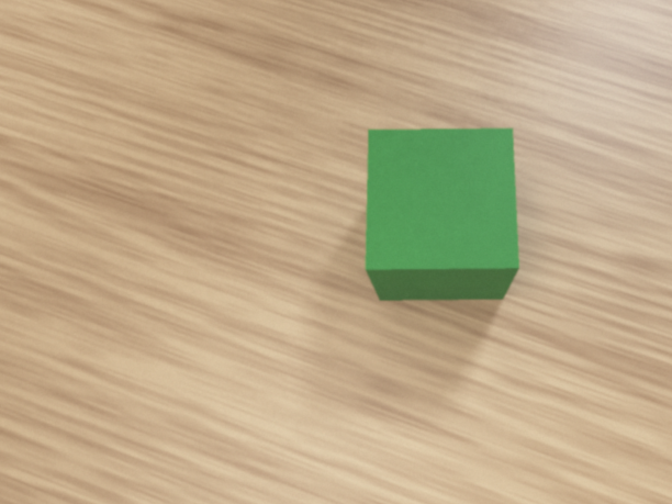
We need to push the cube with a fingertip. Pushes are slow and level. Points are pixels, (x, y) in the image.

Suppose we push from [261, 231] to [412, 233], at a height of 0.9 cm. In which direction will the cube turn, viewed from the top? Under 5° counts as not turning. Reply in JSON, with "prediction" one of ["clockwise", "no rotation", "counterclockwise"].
{"prediction": "no rotation"}
